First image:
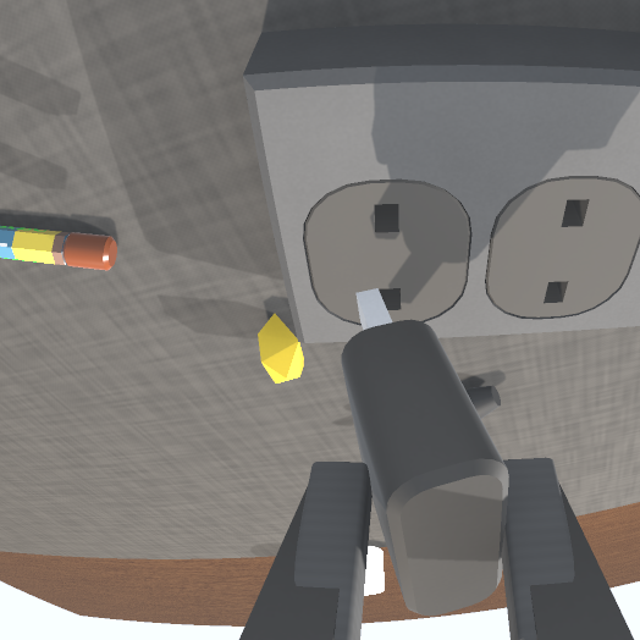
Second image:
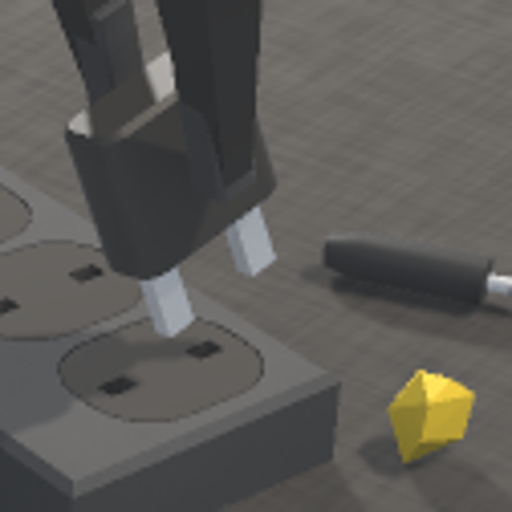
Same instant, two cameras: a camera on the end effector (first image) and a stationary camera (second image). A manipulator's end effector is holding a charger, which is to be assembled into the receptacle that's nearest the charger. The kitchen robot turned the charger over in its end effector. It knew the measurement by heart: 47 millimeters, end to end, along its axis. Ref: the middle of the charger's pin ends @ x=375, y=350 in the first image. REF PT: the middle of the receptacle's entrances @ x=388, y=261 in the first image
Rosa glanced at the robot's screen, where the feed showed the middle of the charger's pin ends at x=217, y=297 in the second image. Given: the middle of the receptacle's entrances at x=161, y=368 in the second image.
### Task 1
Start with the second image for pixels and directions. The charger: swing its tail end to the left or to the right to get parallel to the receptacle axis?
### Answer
Right
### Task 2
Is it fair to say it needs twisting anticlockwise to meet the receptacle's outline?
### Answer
No
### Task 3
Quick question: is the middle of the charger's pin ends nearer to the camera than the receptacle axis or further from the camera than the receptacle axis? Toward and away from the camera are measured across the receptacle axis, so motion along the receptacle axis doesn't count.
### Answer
Further
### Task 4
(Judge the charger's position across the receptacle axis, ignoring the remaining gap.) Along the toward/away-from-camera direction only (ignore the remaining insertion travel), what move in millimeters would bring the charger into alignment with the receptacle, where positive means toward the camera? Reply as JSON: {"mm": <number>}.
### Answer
{"mm": 5}
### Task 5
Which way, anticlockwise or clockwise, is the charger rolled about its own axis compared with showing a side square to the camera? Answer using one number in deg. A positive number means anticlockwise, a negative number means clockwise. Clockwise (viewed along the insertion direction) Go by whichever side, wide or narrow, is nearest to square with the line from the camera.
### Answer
+35
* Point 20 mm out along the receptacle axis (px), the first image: x=391, y=343
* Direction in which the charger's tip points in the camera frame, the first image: [-0.28, -0.49, 0.82]
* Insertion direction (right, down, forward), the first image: [-0.06, -0.72, 0.70]
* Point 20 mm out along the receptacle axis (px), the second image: x=168, y=278
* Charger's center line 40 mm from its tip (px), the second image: x=159, y=119
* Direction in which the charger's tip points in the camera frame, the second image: [0.34, 0.79, 0.51]
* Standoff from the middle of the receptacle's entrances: 14 mm
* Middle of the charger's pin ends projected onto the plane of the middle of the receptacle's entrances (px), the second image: x=212, y=358
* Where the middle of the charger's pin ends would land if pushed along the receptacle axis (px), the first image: x=374, y=297
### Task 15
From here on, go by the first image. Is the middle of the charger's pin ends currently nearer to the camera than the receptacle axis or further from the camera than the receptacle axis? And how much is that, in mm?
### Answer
Further, 10 mm
